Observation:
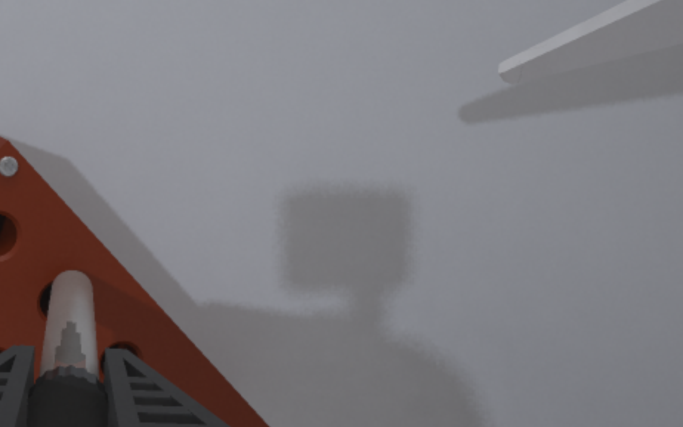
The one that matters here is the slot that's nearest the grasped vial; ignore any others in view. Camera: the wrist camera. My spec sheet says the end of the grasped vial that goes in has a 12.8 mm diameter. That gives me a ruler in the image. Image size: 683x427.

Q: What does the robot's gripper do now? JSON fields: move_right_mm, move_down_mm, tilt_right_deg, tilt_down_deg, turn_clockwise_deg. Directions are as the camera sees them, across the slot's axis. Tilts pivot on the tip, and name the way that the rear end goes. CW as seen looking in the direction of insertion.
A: {"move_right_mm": -2.4, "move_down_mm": 5.4, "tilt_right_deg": 17, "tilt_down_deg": 3, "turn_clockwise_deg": 0}

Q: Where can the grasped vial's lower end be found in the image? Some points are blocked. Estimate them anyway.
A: (72, 289)

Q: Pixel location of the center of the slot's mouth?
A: (61, 302)

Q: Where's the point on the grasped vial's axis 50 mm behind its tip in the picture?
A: (70, 331)

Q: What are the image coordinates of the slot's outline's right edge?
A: (81, 301)

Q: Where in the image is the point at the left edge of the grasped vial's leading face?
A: (53, 289)

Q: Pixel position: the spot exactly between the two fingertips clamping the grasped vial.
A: (69, 372)

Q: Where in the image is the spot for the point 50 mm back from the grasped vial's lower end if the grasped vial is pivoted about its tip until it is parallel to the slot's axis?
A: (125, 339)

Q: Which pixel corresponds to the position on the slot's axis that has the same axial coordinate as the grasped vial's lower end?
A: (64, 306)

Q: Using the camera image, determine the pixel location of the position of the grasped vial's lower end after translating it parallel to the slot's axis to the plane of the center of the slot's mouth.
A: (68, 286)
